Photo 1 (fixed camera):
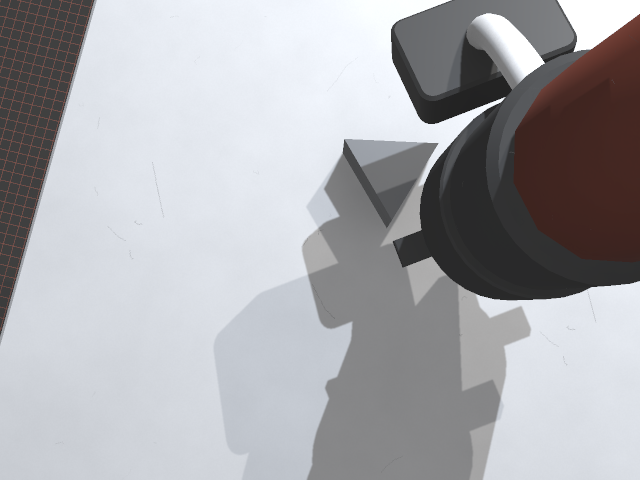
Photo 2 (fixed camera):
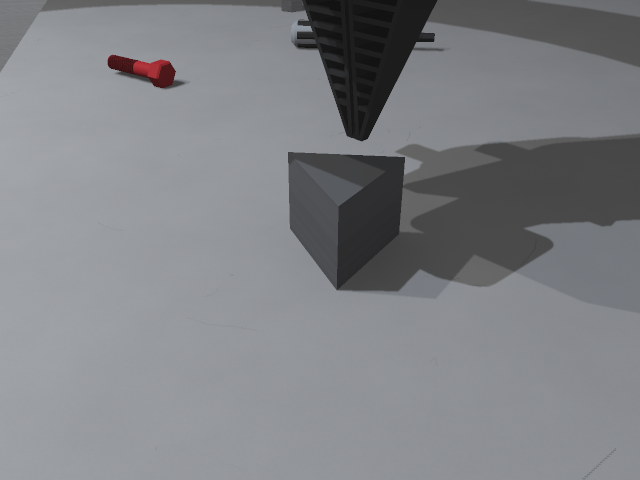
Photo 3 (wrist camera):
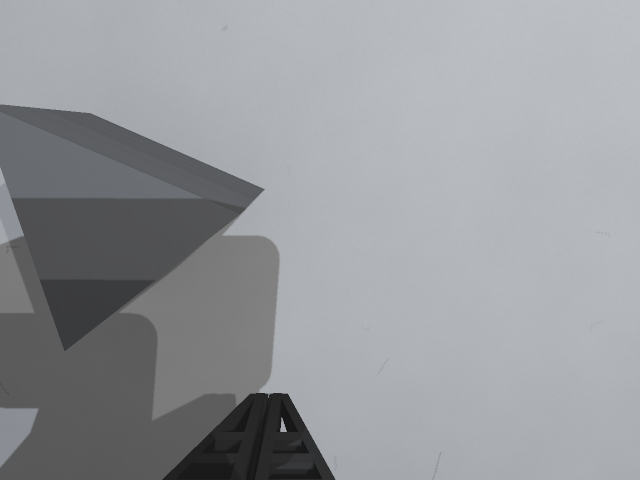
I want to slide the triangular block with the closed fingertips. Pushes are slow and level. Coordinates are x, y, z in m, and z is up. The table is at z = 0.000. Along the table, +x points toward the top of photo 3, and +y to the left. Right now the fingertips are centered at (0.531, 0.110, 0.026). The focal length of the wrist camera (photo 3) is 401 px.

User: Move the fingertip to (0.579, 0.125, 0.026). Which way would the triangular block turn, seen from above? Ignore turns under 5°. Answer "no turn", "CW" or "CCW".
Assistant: CCW
